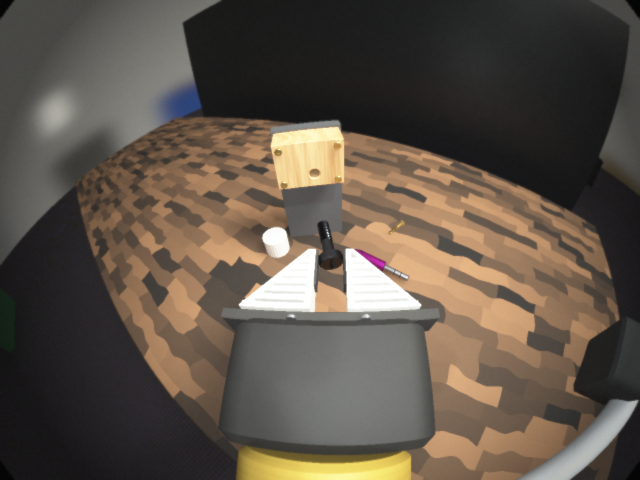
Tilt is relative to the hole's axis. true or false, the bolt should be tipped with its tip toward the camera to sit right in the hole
false

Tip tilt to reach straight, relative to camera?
6.1° away from the camera.

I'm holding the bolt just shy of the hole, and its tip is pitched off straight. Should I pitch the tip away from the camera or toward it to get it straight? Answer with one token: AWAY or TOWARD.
AWAY

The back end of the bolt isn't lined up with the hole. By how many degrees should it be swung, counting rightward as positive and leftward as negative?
-3.2°
